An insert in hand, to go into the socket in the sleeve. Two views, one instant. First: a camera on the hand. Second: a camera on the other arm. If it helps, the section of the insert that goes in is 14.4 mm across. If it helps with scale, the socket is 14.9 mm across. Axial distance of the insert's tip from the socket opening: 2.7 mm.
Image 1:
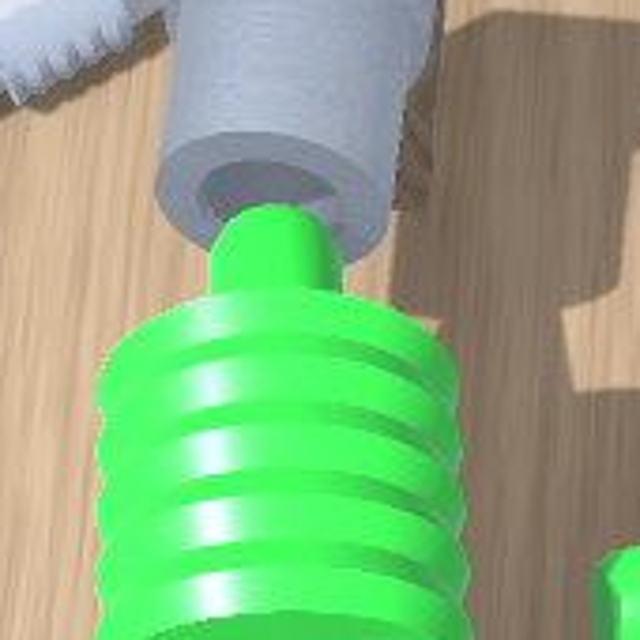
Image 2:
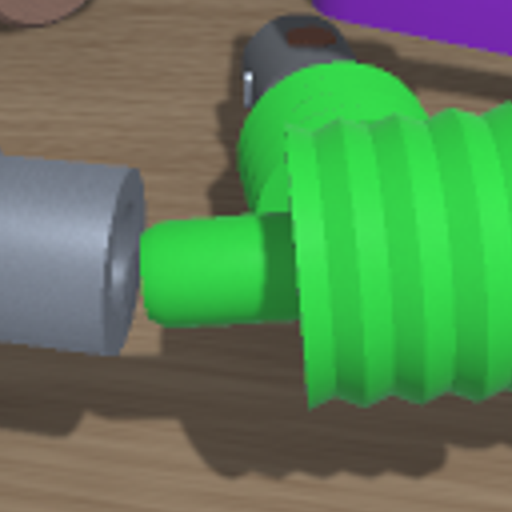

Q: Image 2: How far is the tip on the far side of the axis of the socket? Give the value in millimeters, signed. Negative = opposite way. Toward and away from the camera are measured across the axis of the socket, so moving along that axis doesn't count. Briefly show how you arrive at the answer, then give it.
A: Image 2: tip at (146, 276), socket at (125, 262)
Image 1: tip at (274, 243), socket at (272, 208)
Let g be the gap along the axis, d the offset away from image 2's camera, and s the offset downward in image 2
s ≈ 1.6 mm
In image 2 it looks 3.0 mm out along the axis: 0.98 g + 0.2 d = 3.0
In image 1 it looks 0.8 mm across the axis (right is positive): 0.92 d - 0.39 s = 0.8
Solving: g = 2.7 mm, d = 1.5 mm
=> +1.5
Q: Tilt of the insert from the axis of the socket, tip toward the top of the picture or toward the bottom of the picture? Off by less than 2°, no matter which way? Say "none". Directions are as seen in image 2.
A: down
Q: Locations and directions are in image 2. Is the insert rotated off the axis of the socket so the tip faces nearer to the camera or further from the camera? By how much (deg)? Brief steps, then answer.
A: If it were straight, the insert would be seen about 80° from end-on
It's seen about 84° from end-on
Its rear end leans 84 - 80 = 4° further from the camera, so its tip points nearer to the camera
=> nearer, 4°
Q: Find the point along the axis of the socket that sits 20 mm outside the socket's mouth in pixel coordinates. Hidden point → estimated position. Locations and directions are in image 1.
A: (248, 382)
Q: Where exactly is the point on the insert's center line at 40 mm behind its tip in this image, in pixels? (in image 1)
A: (282, 579)
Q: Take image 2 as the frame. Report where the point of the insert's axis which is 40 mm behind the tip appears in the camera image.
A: (455, 254)
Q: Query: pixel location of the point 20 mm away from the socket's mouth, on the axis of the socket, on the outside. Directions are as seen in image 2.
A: (275, 279)
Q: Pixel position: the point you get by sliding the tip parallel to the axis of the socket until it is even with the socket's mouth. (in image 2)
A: (126, 273)
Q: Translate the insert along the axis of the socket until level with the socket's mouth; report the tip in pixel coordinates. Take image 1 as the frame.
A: (278, 220)
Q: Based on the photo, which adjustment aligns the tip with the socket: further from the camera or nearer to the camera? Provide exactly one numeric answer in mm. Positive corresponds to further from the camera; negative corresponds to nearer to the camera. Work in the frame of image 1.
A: -2.0
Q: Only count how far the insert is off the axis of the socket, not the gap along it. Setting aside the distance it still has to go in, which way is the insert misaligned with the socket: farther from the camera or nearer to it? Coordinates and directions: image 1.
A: Farther
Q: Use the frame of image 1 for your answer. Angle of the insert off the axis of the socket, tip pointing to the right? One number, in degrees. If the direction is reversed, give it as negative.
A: -8
